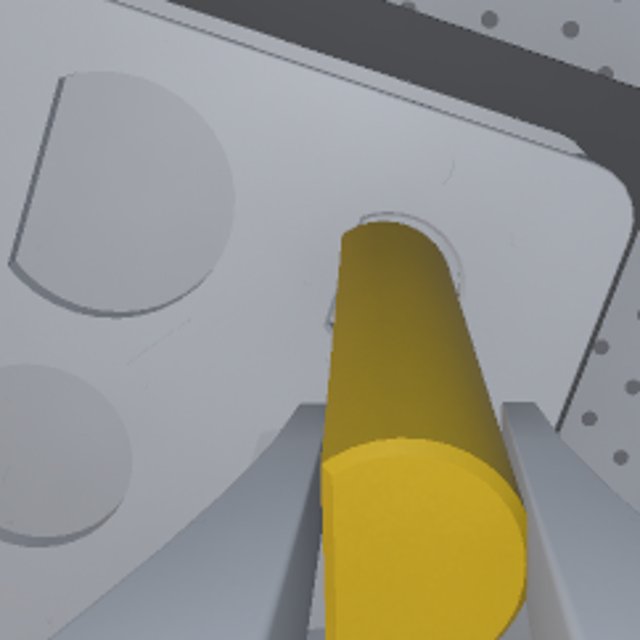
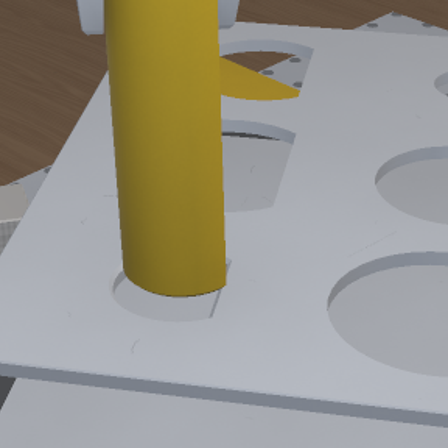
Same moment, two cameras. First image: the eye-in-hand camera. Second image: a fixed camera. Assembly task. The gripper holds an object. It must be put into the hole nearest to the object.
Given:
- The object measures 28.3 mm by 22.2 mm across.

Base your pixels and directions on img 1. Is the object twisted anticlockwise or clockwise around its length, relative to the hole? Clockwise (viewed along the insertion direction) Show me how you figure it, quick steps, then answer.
Across its leading end, its midline runs from (334, 287) to (430, 285)
Matched to the hole, that would run from (336, 272) to (428, 300)
So it's rolled about 19° anticlockwise
Answer: Anticlockwise
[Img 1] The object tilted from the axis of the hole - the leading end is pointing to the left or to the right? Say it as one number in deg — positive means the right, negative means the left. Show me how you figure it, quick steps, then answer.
Leading end at (382, 286)
50 mm back along its center line: (390, 399)
If it were straight, that would be at (377, 399)
The difference has a component of 13.1 px to the right
At about 6.77 px/mm, that's 13.1 / 6.77 = 1.9 mm
Its rear end leans asin(1.9 / 50) = 2° that way, so its leading end points to the left
Answer: -2
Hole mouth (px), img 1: (388, 287)
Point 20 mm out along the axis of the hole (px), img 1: (387, 322)
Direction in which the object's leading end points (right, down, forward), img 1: [-0.06, -0.16, 0.98]
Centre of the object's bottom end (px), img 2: (184, 267)
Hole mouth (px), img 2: (178, 283)
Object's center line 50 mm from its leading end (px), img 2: (174, 65)
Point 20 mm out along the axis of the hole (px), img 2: (178, 208)
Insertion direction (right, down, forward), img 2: [0.01, 0.82, 0.57]
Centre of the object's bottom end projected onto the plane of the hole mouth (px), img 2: (184, 287)
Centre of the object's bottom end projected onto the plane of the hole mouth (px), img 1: (383, 277)
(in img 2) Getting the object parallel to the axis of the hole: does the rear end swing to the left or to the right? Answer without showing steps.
Right
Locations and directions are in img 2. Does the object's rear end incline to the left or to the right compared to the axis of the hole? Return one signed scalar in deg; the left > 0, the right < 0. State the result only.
+2
